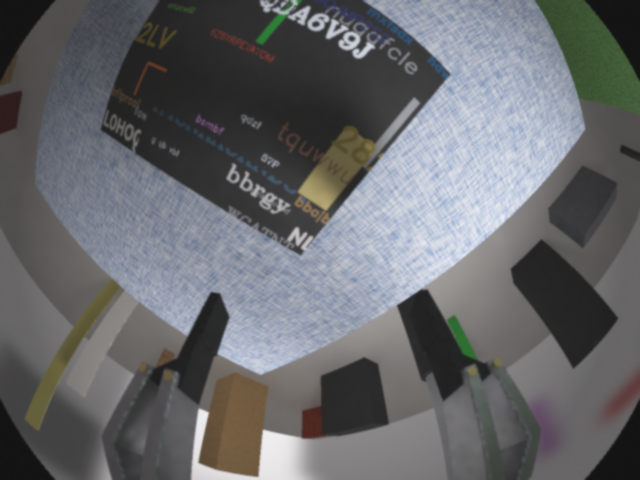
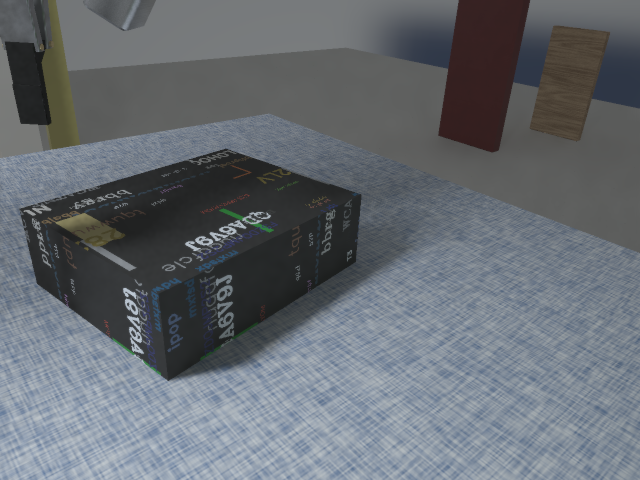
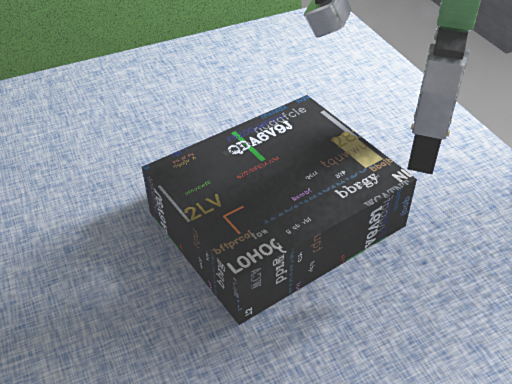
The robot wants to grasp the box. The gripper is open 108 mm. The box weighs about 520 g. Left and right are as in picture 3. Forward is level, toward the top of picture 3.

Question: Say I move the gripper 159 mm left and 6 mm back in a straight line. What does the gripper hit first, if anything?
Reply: Nothing
